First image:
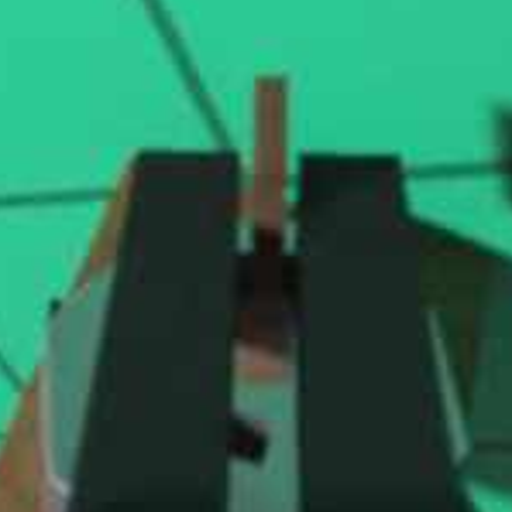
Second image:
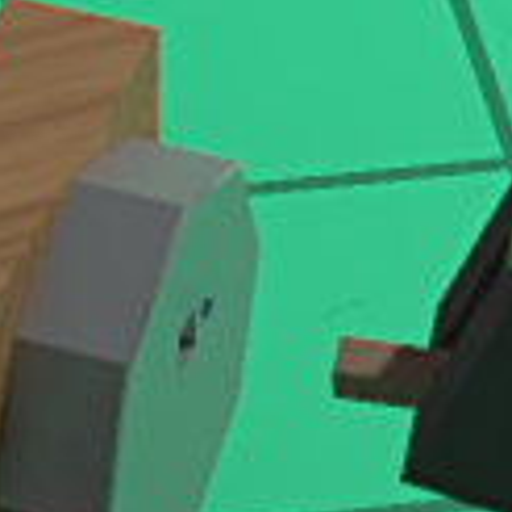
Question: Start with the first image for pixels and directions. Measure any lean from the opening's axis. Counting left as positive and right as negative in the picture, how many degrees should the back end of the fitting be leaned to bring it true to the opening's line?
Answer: -8°
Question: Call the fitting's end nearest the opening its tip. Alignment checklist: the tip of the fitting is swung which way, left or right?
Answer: right
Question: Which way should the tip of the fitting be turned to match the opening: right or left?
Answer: Left
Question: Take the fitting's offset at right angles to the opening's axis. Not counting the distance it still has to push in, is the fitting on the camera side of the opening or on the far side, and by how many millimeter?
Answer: On the camera side, 1.4 mm.
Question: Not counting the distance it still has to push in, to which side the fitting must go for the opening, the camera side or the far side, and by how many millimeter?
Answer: To the far side, 1.4 mm.
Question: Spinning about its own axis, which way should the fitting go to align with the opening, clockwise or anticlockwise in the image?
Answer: It should go clockwise.
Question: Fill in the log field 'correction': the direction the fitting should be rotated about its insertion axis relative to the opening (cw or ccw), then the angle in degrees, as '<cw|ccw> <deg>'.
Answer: cw 13
